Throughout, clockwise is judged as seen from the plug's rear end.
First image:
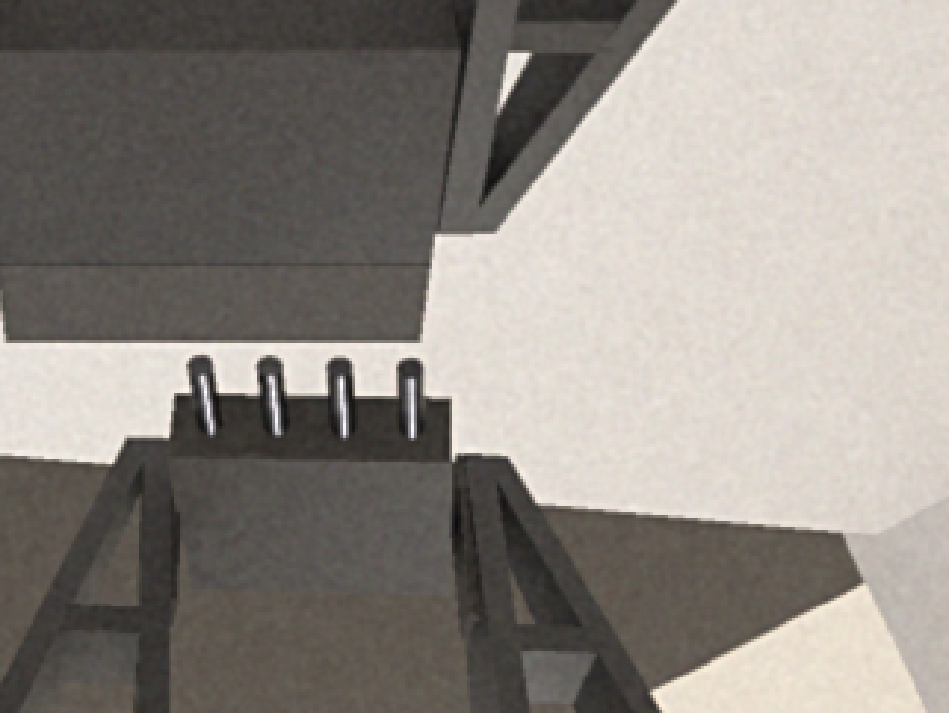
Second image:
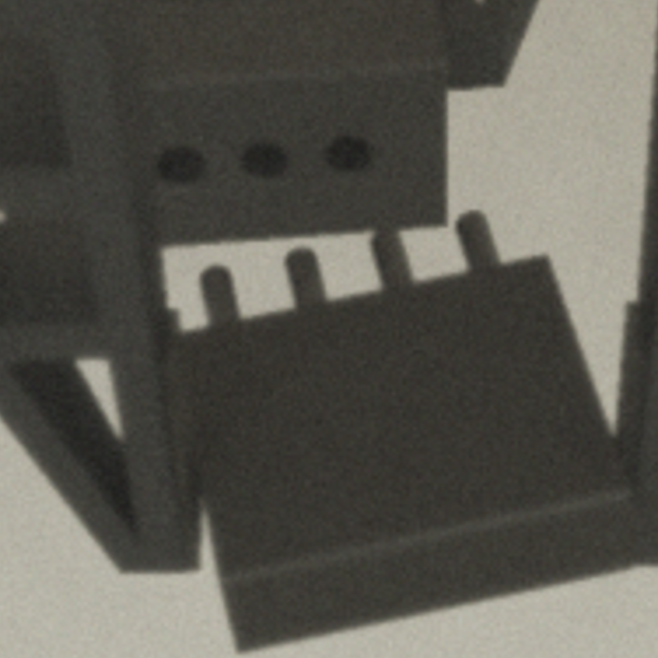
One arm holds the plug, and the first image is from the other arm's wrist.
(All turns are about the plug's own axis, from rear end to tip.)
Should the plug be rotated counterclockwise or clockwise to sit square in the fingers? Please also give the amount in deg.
5.4 deg clockwise
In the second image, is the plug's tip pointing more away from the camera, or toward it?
away
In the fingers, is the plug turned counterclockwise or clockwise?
counterclockwise
